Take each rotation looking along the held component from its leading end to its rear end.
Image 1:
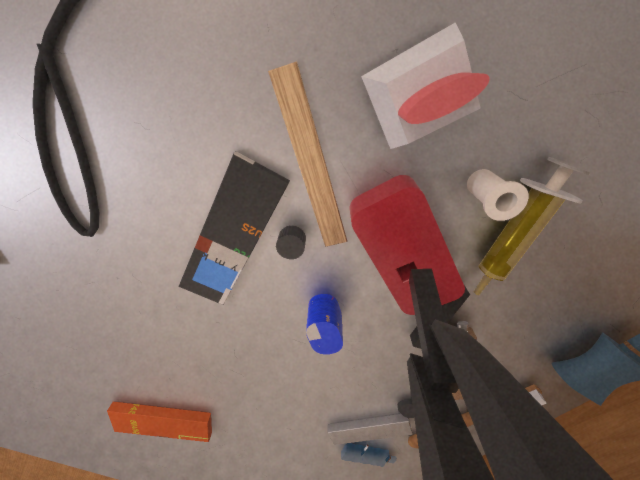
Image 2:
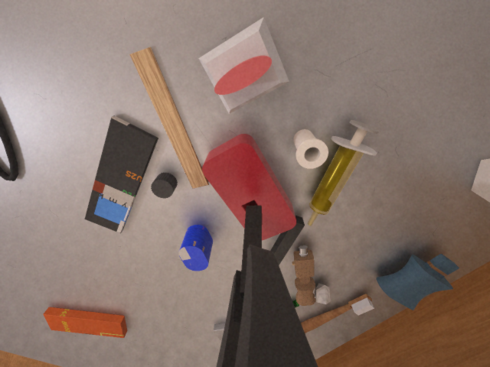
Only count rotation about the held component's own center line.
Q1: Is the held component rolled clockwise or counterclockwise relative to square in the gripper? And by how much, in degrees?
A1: clockwise, 26°
